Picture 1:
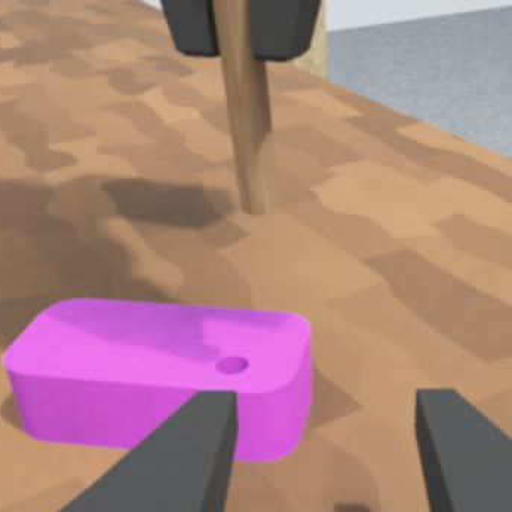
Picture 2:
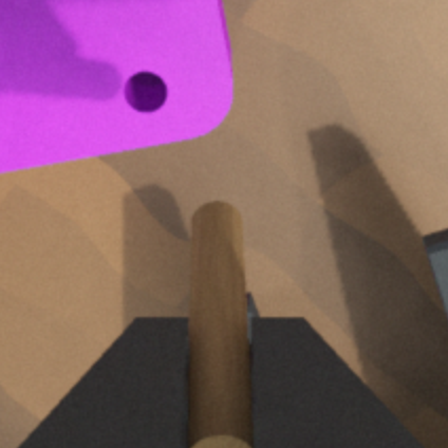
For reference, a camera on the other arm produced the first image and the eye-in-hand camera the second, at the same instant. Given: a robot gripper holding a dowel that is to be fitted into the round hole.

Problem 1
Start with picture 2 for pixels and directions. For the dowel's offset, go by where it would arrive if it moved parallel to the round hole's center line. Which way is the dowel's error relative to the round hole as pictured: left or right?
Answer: Right
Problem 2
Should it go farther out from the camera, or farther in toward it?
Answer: Farther in toward the camera, 3.5 mm.
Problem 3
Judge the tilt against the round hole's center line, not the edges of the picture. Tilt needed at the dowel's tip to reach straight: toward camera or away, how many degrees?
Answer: Away, 7°
